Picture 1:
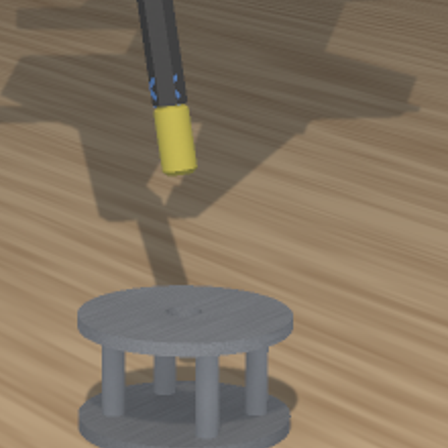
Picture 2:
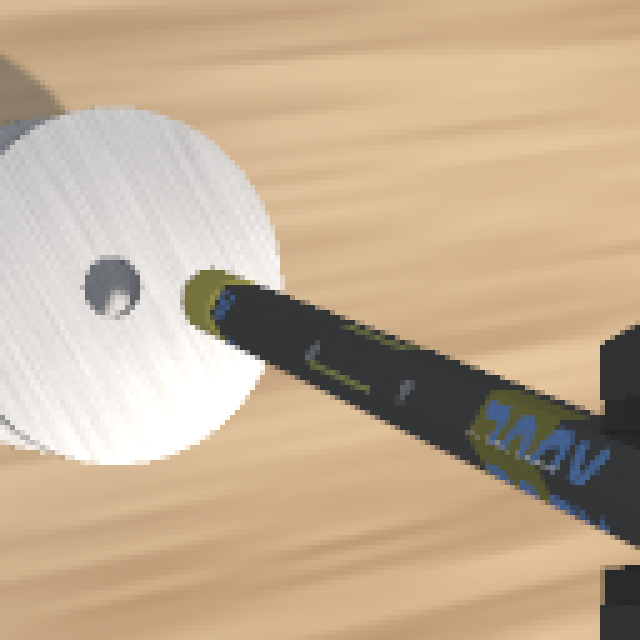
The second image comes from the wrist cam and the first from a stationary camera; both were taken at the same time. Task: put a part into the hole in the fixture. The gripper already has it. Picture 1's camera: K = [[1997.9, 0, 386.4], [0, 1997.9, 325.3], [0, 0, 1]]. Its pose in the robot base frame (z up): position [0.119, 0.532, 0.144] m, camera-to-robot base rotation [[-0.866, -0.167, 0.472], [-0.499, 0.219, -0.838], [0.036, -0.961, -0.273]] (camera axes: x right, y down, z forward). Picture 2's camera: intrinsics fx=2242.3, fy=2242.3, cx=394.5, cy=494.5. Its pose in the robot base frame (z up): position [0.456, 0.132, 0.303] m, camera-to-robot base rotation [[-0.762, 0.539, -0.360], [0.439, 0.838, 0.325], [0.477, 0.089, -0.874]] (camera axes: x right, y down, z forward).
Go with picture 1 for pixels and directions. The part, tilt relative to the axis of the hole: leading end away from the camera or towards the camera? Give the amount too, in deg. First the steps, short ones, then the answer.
If it were straight, the part would be seen about 78° from end-on
It's seen about 85° from end-on
Its rear end leans 85 - 78 = 7° away from the camera, so its leading end points towards the camera
Answer: 7 degrees towards
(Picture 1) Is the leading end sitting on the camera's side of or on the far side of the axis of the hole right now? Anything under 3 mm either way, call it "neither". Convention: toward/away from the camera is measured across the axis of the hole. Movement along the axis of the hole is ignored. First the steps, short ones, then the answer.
Picture 1: leading end at (180, 174), hole at (183, 311)
Picture 2: leading end at (210, 299), hole at (112, 287)
Let g be the gap along the axis, d the offset away from picture 1's camera, and s the offset to the right in picture 1
s ≈ -0.9 mm
In picture 1 it looks 29.3 mm out along the axis: 0.96 g + 0.27 d = 29.3
In picture 2 it looks 11.5 mm out along the axis: 0.36 g - 0.86 d + 0.37 s = 11.5
Solving: g = 30.8 mm, d = -0.9 mm
Answer: neither
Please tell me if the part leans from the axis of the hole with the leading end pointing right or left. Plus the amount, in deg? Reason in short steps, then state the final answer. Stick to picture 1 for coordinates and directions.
Leading end at (180, 174)
30 mm back along its center line: (159, 33)
If it were straight, that would be at (181, 33)
The difference has a component of 22.2 px left
At about 4.78 px/mm, that's 22.2 / 4.78 = 4.6 mm
Its rear end leans asin(4.6 / 30) = 9° that way, so its leading end points right
Answer: 9 degrees right
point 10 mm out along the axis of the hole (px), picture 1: (184, 267)
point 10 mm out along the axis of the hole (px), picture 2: (141, 287)
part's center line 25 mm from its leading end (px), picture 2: (264, 323)
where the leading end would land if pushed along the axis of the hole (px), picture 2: (115, 296)
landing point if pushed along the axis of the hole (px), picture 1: (179, 312)
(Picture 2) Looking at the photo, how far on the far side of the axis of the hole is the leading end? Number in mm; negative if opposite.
0.4
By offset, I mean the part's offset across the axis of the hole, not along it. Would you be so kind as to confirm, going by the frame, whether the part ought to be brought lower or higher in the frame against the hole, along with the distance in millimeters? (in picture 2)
Higher, 1.2 mm
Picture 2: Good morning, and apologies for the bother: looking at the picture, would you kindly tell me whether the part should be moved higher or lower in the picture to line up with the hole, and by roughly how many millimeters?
Higher, by 1.2 mm
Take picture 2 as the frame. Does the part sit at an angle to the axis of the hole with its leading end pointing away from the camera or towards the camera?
away
